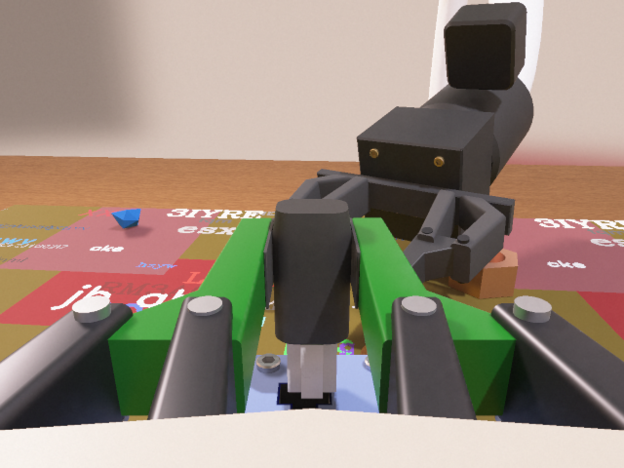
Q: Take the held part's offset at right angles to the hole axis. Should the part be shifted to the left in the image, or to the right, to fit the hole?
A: It should be shifted to the left.
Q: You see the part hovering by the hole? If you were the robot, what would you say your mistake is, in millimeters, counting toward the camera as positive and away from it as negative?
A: -1 mm
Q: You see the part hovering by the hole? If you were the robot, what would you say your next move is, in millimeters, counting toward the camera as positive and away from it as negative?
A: +1 mm
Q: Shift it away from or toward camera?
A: Toward
